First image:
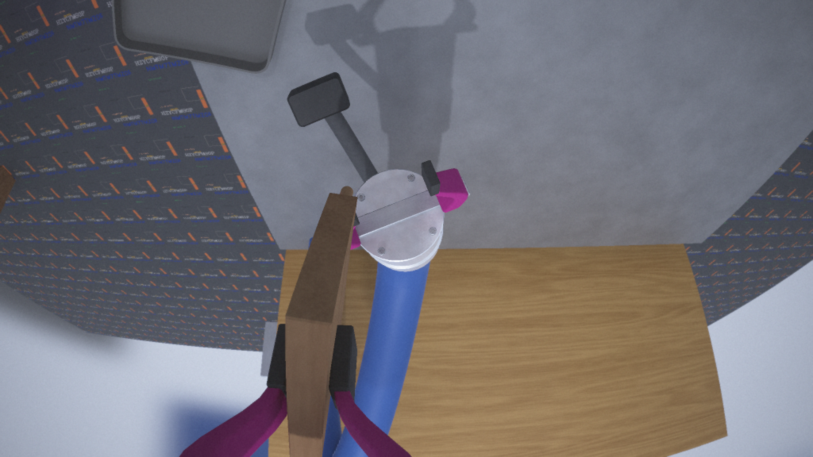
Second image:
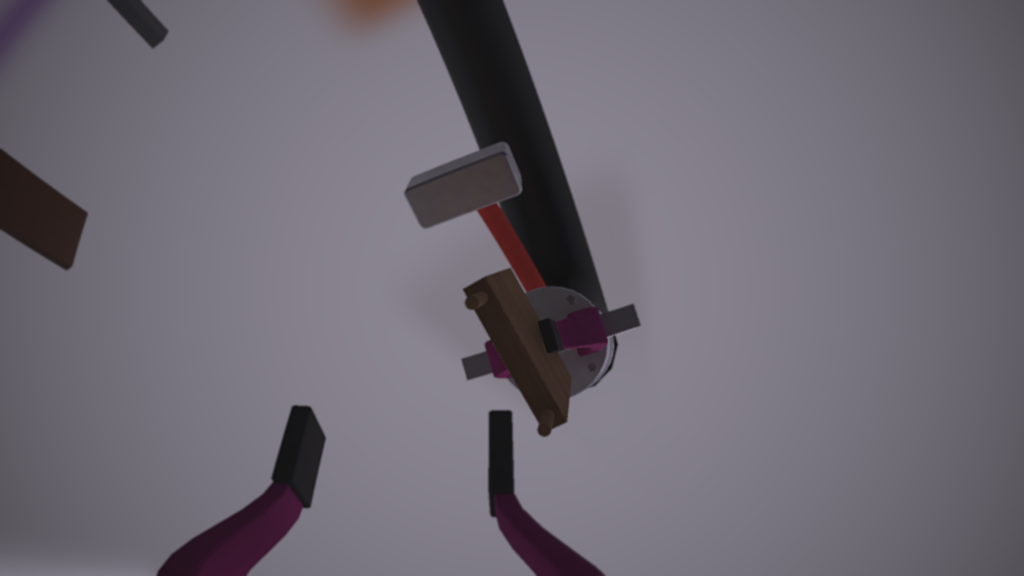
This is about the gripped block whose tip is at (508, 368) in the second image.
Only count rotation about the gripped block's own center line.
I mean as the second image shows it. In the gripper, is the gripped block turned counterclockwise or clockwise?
counterclockwise
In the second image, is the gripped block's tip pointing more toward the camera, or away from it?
toward
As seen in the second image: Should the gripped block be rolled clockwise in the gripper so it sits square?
yes
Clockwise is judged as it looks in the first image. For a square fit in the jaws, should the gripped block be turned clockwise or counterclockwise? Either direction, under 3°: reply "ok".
counterclockwise
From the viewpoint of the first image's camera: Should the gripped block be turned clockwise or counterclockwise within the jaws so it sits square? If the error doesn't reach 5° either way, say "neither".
counterclockwise
